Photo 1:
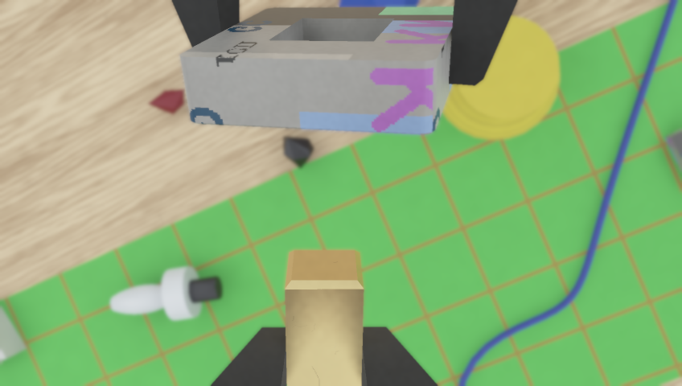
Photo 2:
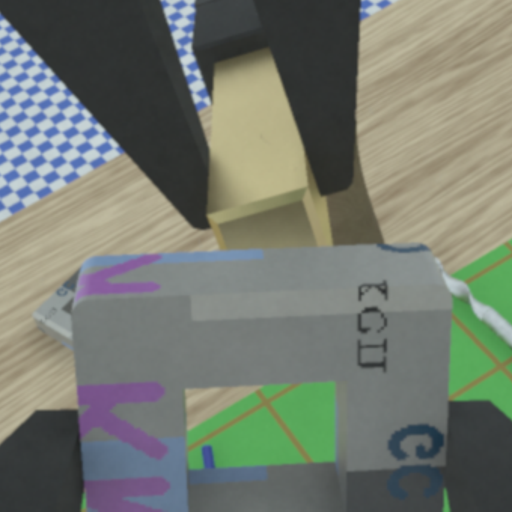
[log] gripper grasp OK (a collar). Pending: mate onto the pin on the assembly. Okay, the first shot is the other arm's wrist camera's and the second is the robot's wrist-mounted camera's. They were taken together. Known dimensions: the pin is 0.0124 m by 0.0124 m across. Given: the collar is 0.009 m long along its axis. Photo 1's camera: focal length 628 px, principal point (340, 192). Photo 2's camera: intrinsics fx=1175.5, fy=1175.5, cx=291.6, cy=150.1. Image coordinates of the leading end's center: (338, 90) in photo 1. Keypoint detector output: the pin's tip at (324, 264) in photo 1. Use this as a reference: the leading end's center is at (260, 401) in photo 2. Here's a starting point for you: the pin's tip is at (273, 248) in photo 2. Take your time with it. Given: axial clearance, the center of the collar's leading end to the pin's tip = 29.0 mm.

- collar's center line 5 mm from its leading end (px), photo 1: (336, 56)
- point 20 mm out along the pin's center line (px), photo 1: (324, 148)
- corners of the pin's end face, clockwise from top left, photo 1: (294, 249), (354, 249), (357, 280), (291, 280)
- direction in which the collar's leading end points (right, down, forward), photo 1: [0.05, 0.89, 0.45]
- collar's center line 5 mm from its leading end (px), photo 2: (264, 430)
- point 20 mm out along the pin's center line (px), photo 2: (278, 345)
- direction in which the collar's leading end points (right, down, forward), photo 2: [-0.08, -0.34, 0.94]
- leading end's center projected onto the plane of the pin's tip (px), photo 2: (256, 251)
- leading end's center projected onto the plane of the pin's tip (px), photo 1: (336, 265)
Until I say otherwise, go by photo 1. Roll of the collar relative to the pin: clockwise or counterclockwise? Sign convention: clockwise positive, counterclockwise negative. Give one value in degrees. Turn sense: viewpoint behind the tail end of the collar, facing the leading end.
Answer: 17
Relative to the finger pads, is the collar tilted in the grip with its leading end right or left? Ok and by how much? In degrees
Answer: right, 3°
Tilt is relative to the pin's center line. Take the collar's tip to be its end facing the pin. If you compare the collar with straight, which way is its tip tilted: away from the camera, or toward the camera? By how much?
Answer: Away from the camera, 4 degrees
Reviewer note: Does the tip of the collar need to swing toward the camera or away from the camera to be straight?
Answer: The tip needs to swing 4° toward the camera.
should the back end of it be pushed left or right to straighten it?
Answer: right
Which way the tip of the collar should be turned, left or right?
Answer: It should be turned to the left.
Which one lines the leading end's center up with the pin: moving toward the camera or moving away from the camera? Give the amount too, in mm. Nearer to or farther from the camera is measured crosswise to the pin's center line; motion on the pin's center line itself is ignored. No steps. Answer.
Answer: 0 mm
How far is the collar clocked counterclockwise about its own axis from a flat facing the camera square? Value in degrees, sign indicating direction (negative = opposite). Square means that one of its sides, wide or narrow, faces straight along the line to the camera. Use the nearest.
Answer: -16
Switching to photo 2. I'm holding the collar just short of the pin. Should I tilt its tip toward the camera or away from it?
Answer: Toward the camera.
